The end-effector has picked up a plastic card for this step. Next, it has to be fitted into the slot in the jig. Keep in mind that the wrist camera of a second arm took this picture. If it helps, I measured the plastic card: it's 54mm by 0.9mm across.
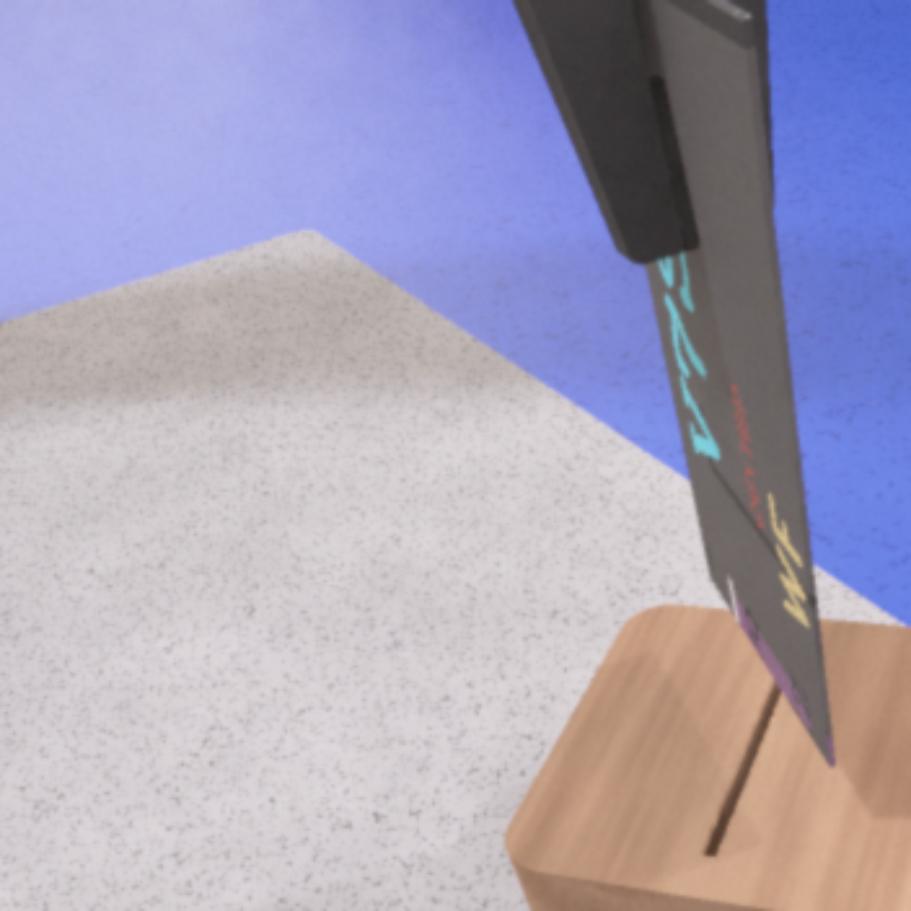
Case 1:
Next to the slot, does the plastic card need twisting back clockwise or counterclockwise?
clockwise
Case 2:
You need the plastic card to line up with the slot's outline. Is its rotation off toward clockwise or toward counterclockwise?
It's off toward counterclockwise.
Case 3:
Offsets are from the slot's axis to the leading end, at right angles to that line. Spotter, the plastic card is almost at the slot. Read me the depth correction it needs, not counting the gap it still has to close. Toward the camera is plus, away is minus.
+4 mm
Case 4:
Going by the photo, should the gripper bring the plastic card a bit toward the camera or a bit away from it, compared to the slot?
A bit toward the camera, 4 mm.
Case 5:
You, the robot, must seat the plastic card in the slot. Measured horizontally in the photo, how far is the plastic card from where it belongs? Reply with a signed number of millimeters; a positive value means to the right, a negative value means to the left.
+3 mm
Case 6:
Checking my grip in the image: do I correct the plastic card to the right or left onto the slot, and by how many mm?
Left, 3 mm
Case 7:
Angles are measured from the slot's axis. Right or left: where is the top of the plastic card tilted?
left
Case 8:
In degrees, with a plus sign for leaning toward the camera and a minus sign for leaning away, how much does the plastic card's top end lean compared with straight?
+2°
